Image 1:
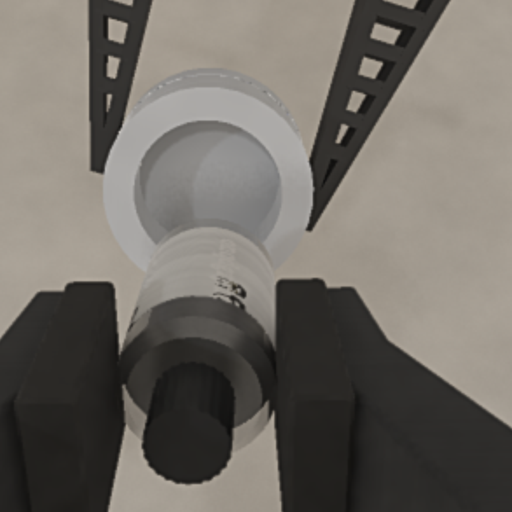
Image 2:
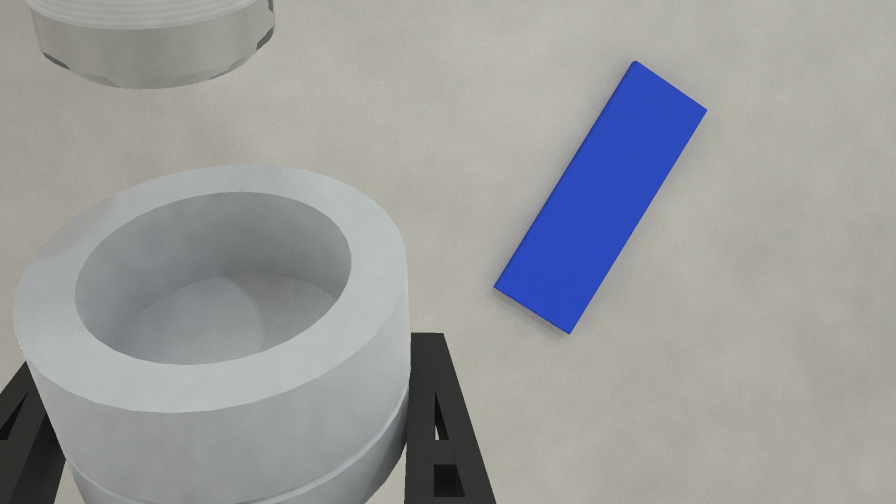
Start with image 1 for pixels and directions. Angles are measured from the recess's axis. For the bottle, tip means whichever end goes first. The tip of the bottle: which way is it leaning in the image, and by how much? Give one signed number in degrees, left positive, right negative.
-2°
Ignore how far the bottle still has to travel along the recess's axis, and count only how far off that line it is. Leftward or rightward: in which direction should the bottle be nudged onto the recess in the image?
Leftward
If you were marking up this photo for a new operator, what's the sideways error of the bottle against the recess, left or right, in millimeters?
Right, 1.6 mm
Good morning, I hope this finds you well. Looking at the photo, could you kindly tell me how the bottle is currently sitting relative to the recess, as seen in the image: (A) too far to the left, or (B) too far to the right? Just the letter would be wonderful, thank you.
B
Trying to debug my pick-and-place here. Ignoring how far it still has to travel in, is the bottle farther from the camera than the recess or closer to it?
Farther
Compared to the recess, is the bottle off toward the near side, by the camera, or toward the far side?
Toward the far side, 7.9 mm.
